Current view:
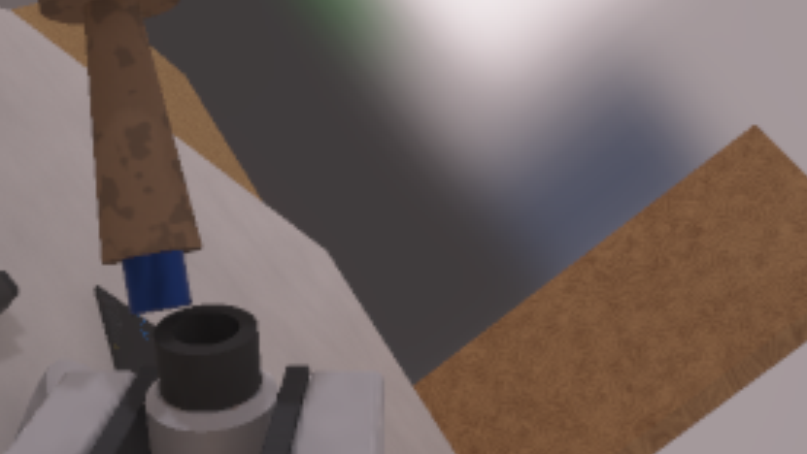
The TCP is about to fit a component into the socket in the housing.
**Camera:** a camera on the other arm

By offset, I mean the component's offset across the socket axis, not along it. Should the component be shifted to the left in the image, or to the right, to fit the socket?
It should be shifted to the right.

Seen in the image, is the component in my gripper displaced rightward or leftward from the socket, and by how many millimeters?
Leftward, 3.9 mm

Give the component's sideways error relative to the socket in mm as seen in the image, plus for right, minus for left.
-3.9 mm

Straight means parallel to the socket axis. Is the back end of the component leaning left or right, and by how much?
Left, 4°

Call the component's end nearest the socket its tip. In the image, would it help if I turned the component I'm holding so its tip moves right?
No

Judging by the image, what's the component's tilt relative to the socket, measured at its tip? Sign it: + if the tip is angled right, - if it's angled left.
4°

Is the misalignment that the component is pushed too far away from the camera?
Yes

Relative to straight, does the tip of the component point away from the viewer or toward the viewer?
toward

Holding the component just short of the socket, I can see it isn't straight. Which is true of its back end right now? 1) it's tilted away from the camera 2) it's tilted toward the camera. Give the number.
1

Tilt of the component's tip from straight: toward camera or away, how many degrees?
Toward, 29°
